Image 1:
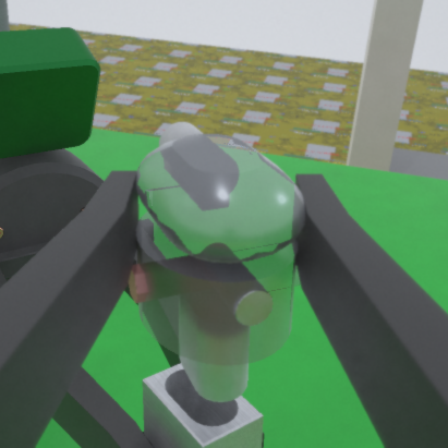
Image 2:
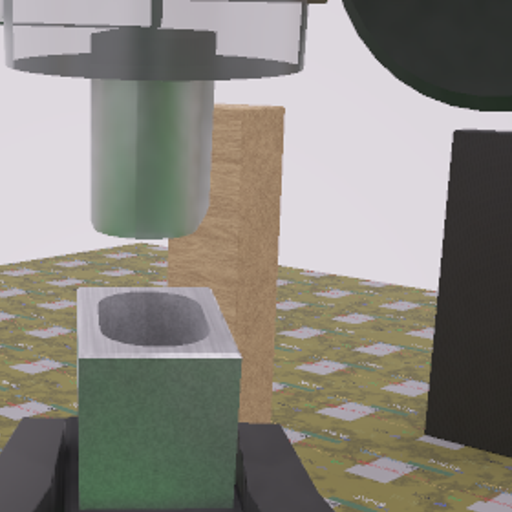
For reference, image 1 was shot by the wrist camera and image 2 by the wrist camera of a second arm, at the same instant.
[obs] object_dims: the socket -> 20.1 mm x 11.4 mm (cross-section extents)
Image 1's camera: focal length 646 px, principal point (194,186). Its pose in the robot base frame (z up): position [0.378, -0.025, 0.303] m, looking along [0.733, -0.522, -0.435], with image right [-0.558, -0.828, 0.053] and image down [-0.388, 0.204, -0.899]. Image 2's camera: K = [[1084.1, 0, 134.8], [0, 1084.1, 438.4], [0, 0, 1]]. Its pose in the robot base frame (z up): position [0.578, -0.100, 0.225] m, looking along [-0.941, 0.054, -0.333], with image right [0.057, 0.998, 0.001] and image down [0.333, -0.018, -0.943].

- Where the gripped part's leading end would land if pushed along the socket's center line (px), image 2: (149,305)
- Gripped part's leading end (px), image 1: (212,371)
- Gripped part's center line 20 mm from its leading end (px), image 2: (156,19)

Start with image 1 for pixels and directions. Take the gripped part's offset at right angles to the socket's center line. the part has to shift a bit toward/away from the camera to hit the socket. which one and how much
away, 4 mm

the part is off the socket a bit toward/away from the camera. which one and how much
toward, 4 mm
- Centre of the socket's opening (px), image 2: (151,316)

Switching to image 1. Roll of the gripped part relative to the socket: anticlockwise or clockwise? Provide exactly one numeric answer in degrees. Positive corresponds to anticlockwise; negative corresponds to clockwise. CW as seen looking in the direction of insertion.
-14

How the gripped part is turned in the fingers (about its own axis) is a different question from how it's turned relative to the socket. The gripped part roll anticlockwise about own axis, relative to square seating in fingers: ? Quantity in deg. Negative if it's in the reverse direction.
+23
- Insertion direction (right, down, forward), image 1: [0.00, 0.92, 0.39]

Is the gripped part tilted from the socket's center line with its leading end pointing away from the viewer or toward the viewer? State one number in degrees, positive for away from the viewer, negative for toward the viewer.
0

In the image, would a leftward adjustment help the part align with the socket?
Yes
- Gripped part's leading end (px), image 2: (151,219)
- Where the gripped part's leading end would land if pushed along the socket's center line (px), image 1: (211,407)
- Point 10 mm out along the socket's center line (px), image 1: (201,359)
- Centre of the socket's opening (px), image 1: (200,395)
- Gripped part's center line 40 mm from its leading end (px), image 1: (215,199)
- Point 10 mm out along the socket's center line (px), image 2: (154,223)

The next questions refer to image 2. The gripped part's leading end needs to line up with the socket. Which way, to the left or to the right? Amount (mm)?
0 mm
